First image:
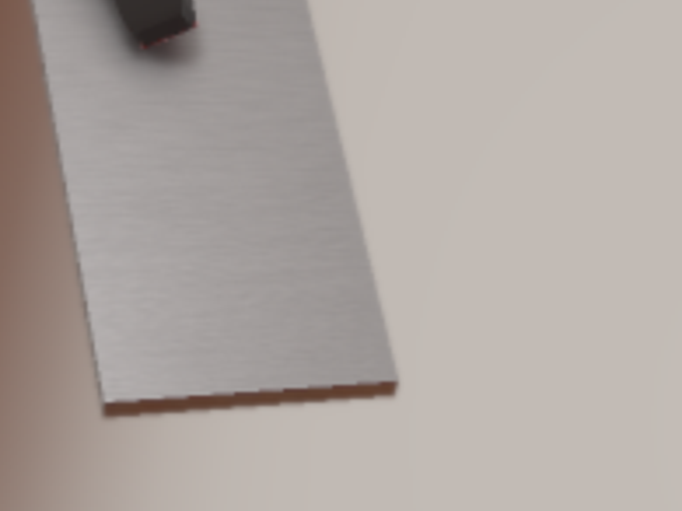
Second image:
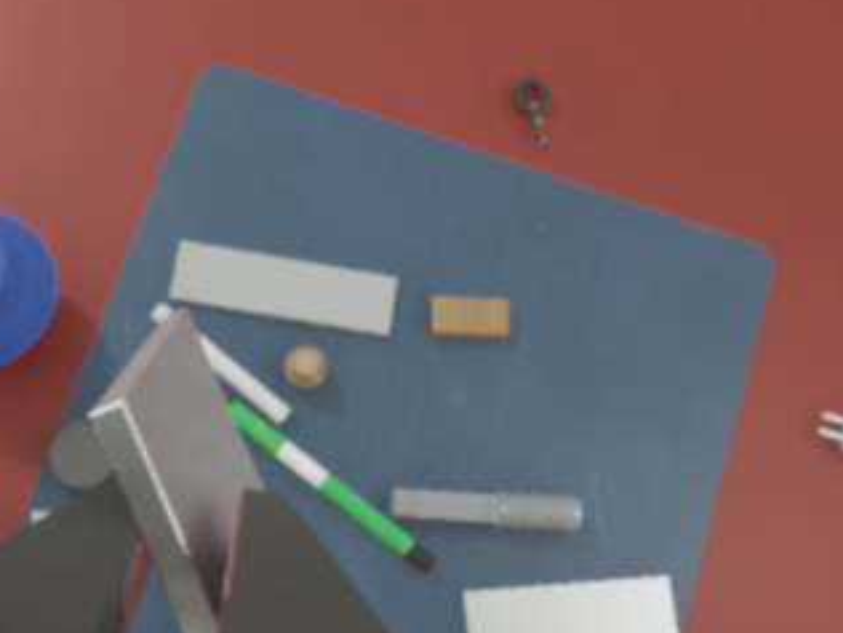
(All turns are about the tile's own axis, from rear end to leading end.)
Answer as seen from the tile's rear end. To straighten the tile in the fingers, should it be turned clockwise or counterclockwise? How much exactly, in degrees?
30 degrees clockwise
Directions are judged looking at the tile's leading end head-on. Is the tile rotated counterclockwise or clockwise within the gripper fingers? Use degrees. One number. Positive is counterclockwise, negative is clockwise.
-30
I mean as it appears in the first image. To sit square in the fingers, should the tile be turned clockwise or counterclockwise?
Counterclockwise
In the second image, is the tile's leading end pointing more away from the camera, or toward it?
Away
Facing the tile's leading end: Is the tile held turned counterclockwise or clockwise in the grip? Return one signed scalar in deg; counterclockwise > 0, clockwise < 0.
-30
